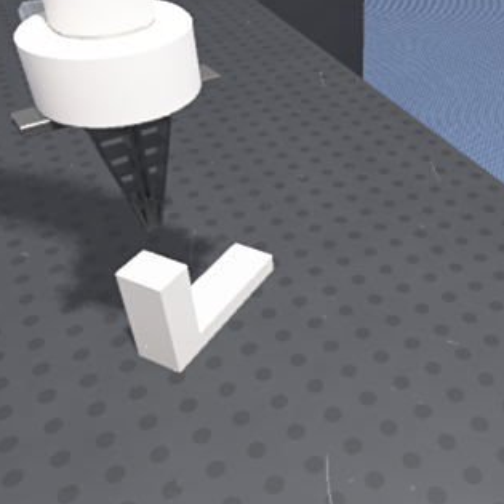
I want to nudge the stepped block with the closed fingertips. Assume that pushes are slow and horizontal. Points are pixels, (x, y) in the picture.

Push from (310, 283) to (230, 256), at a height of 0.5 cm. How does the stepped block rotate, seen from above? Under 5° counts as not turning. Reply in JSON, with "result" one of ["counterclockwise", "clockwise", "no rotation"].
{"result": "counterclockwise"}
